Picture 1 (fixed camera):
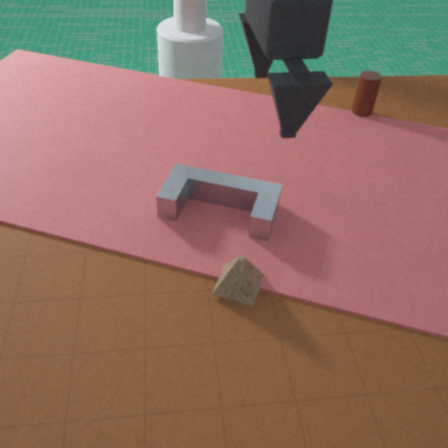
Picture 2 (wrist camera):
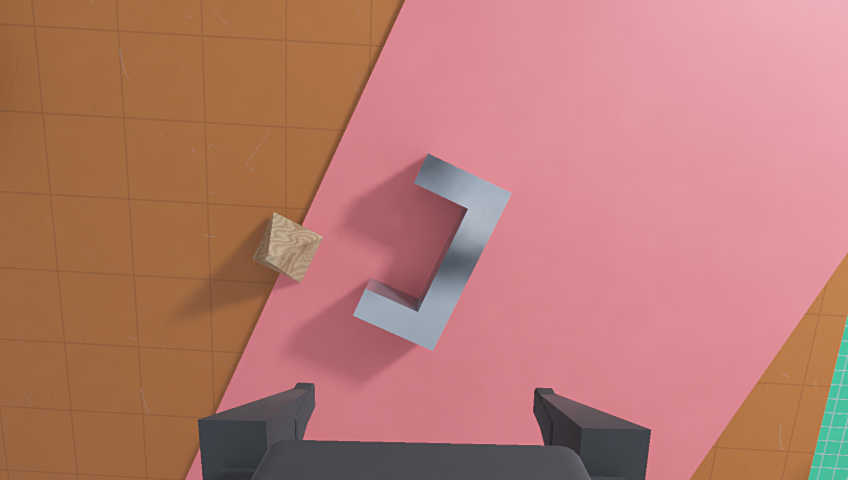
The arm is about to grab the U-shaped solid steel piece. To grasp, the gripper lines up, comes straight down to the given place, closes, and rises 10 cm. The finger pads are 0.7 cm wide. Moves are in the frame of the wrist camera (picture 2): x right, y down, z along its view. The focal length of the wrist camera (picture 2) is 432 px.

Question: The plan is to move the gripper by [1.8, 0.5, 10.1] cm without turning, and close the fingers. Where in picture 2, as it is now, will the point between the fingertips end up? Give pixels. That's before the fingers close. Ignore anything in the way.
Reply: [453, 344]

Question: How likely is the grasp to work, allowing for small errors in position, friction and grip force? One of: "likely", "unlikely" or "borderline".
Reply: unlikely

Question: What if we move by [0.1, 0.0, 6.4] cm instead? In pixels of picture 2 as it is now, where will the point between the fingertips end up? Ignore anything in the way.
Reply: [426, 352]

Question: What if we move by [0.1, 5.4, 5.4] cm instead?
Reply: [425, 468]

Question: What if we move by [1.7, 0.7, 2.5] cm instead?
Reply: [463, 392]

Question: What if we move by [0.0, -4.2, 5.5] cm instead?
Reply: [424, 270]
